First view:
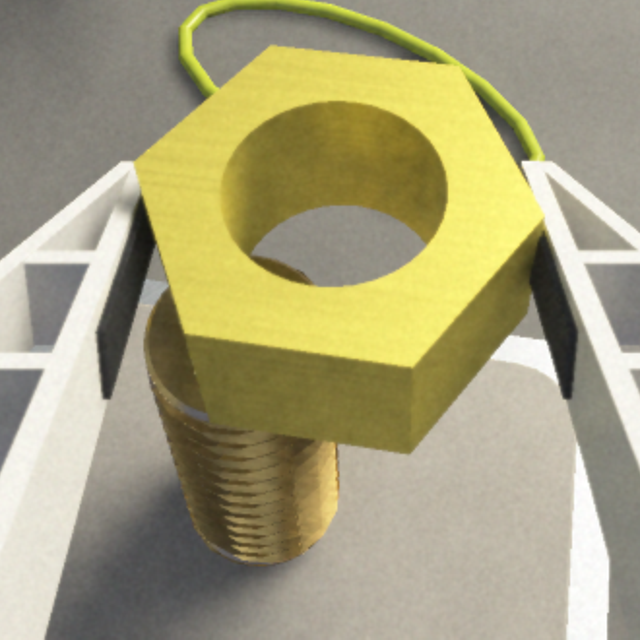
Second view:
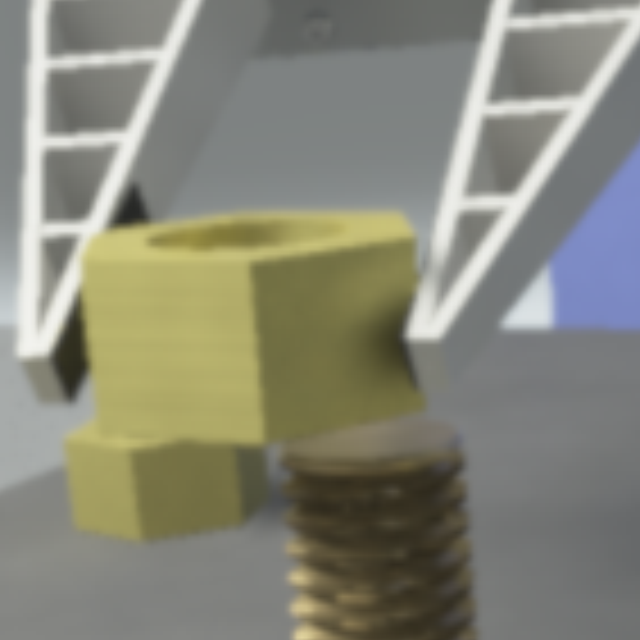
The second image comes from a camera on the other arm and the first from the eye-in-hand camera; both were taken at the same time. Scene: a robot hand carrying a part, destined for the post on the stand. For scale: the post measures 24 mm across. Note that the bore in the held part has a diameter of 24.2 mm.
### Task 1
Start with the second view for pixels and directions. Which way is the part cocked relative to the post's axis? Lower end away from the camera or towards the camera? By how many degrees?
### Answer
0.6° away
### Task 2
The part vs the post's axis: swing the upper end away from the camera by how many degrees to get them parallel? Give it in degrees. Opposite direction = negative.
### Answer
0.6
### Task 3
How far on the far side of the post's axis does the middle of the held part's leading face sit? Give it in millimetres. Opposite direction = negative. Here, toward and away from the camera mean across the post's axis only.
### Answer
1.1
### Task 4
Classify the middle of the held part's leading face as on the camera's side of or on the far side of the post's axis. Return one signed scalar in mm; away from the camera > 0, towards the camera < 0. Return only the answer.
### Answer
1.1
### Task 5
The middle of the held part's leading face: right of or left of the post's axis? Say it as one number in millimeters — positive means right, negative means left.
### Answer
-12.8
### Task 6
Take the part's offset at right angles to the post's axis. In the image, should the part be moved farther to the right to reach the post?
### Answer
Yes
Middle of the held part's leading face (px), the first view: (340, 288)
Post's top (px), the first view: (238, 332)
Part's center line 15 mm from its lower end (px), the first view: (335, 217)
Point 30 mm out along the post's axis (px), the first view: (214, 187)
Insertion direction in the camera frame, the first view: [0.01, 0.64, 0.77]
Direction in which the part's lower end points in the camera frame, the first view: [0.04, 0.64, 0.76]
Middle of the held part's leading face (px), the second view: (262, 404)
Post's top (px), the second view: (370, 438)
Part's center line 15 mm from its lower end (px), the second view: (251, 280)
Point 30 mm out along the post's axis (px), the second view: (348, 187)
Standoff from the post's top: 5.1 mm
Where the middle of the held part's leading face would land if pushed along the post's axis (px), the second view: (266, 445)
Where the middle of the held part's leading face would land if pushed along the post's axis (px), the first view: (340, 310)
